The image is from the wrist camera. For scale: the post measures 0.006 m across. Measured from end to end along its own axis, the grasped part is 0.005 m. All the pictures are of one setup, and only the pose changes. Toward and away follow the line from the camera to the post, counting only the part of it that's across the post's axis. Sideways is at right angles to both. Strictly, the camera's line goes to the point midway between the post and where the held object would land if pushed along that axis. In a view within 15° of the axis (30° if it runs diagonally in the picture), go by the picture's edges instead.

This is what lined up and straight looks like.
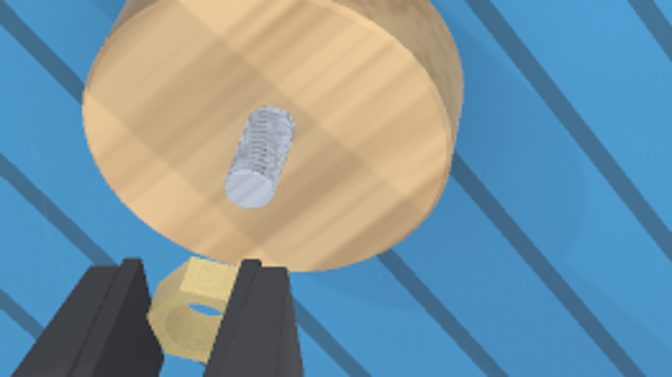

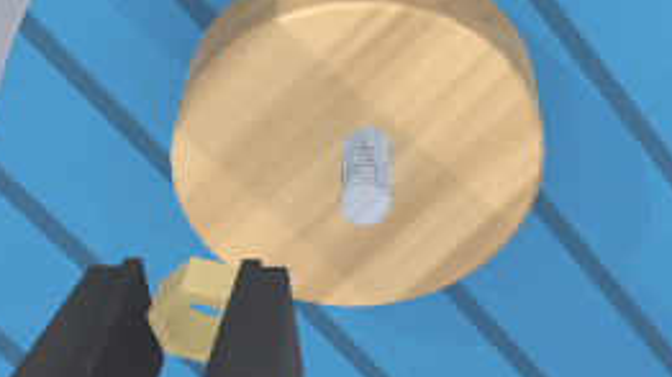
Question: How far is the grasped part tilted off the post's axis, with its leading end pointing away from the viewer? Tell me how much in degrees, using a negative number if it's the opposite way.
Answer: -6.4
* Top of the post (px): (365, 206)

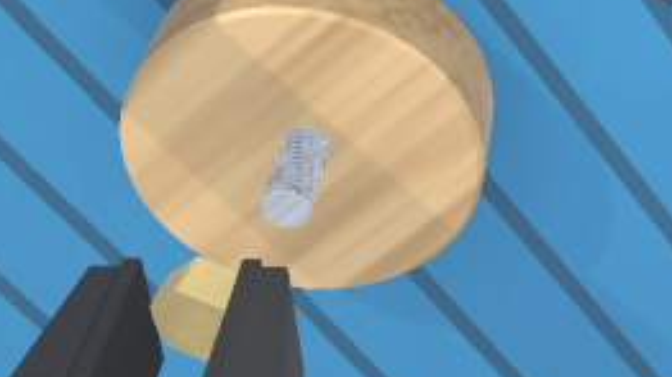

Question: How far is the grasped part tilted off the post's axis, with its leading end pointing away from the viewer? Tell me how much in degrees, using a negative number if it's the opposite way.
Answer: -7.7
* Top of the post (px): (285, 210)

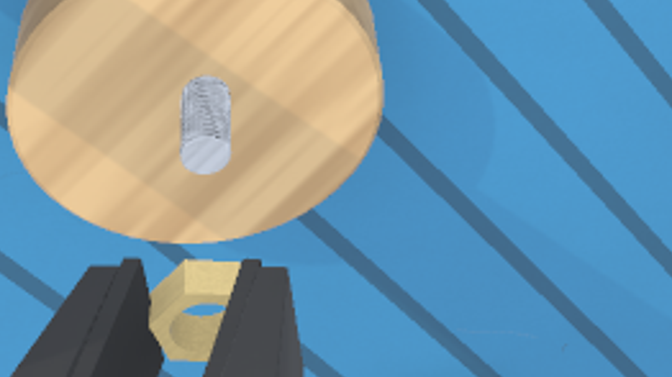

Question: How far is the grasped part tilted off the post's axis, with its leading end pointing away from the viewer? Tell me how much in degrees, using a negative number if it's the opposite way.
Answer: -0.2
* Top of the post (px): (205, 156)

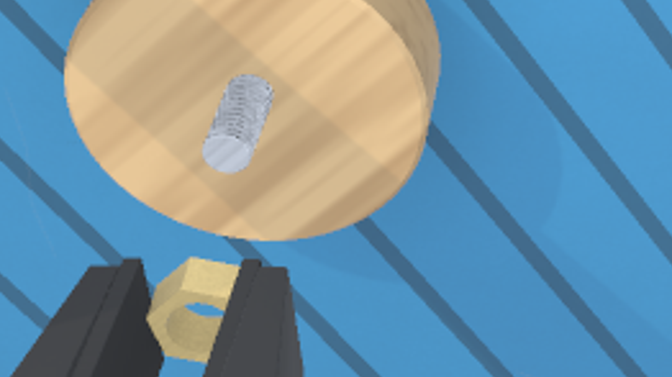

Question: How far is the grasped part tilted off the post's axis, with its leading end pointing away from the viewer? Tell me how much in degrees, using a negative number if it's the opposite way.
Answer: 2.3
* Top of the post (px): (225, 155)

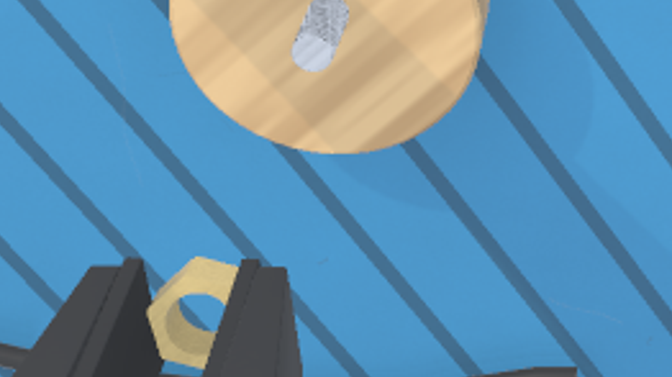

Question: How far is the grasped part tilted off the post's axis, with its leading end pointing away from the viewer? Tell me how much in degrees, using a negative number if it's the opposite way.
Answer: 13.9
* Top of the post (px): (311, 54)

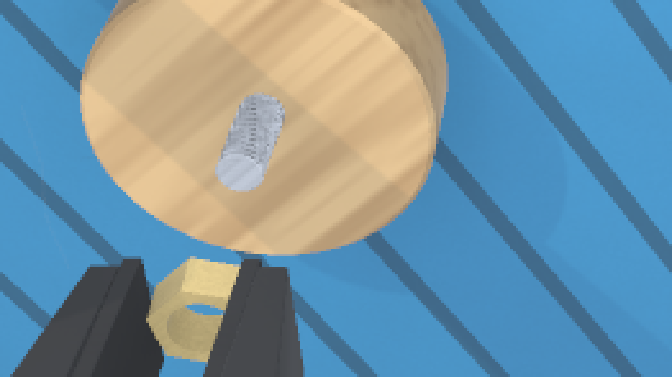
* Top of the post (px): (239, 174)

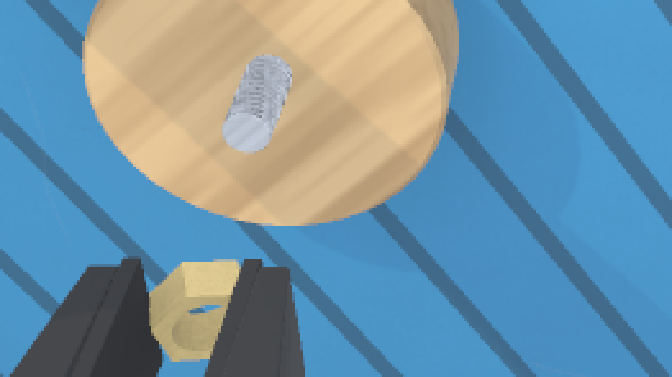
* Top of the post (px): (246, 134)
